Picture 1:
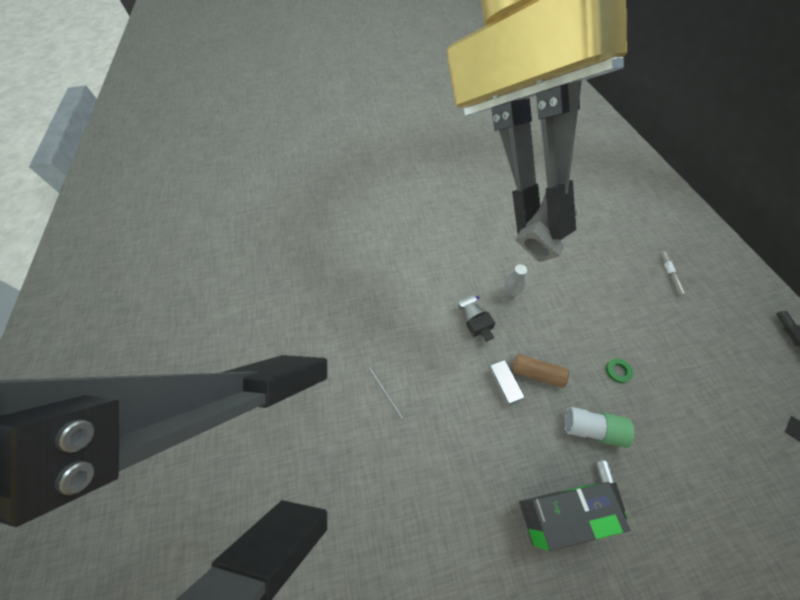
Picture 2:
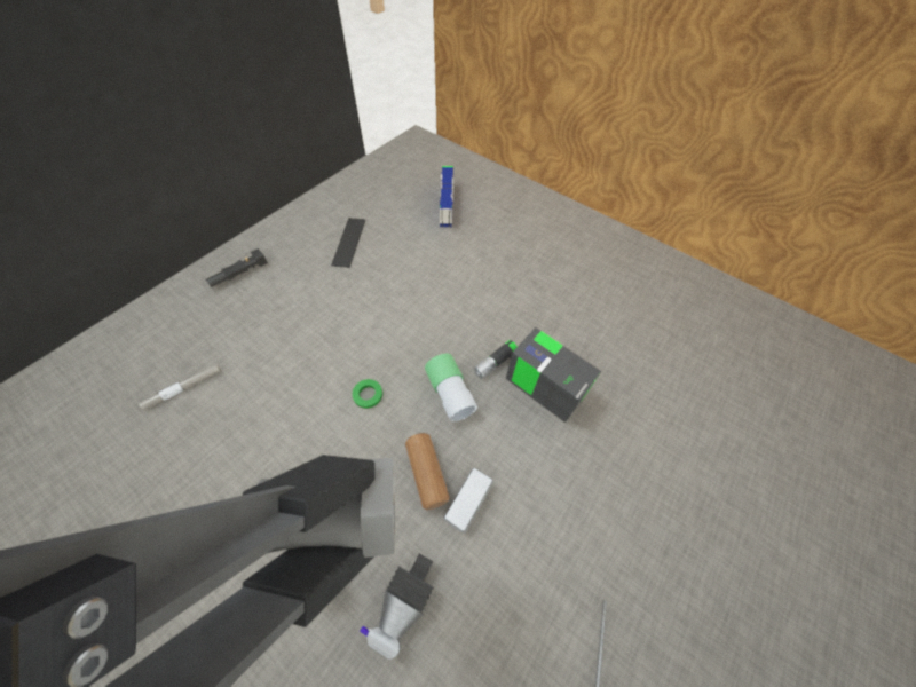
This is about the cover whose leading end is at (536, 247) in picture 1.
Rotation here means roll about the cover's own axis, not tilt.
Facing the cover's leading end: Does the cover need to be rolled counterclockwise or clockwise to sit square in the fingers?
Clockwise
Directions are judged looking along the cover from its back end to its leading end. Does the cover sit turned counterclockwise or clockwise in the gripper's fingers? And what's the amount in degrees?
Clockwise, 24°
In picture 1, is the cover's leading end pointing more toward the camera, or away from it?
Toward
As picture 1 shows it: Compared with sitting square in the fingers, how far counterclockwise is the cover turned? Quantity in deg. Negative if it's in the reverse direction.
24
